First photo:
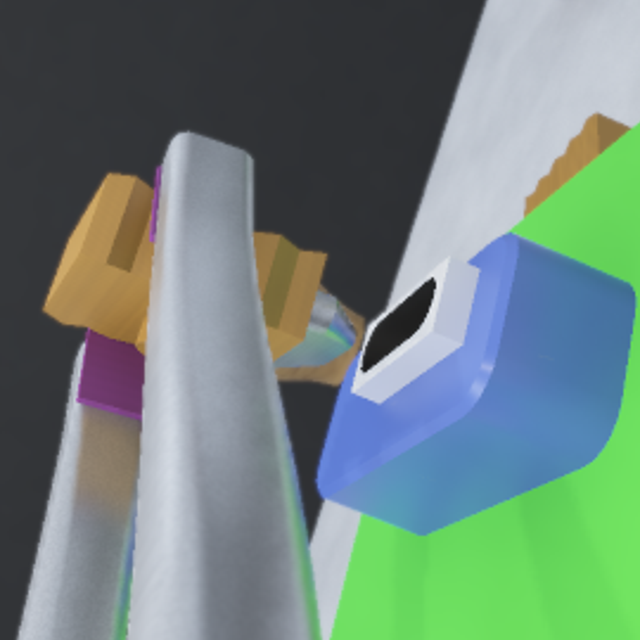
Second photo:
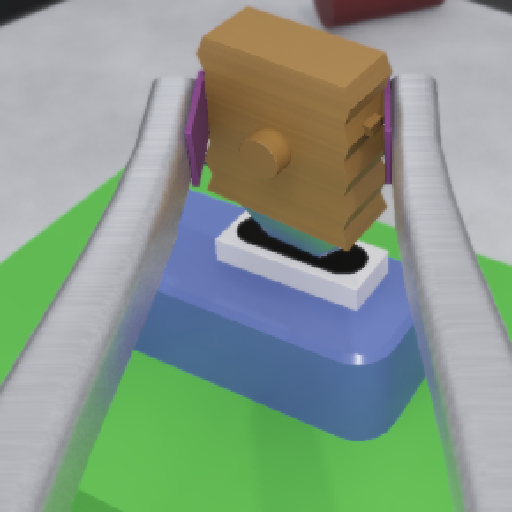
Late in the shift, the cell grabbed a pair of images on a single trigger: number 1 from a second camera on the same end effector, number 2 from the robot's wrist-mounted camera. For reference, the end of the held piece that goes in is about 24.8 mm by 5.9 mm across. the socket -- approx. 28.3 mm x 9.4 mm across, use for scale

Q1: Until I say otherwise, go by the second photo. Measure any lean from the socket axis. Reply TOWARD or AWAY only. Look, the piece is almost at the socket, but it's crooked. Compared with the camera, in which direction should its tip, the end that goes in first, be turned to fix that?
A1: TOWARD

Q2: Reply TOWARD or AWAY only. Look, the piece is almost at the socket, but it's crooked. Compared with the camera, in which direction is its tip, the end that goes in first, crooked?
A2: AWAY

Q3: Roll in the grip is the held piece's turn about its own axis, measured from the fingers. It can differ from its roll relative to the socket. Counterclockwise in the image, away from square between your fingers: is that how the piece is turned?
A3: No

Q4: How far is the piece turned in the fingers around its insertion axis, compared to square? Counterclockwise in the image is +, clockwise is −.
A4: -31°

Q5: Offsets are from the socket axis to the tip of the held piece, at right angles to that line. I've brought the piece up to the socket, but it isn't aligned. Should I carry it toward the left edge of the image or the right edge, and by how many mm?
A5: The right edge, 0.7 mm

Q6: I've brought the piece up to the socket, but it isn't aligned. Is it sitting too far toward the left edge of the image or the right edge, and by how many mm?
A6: The left edge, 0.7 mm

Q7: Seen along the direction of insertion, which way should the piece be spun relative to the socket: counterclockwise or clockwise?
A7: It should be spun counterclockwise.

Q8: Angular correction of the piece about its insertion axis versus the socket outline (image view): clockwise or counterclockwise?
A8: counterclockwise

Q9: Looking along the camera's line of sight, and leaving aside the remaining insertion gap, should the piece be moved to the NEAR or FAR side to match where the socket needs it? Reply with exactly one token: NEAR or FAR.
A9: FAR

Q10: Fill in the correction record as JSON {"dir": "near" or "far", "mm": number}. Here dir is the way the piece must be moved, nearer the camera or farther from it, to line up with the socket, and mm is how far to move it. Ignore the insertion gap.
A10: {"dir": "far", "mm": 10.8}

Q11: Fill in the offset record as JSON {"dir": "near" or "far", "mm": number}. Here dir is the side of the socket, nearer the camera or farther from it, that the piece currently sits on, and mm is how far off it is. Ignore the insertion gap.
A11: {"dir": "near", "mm": 10.8}
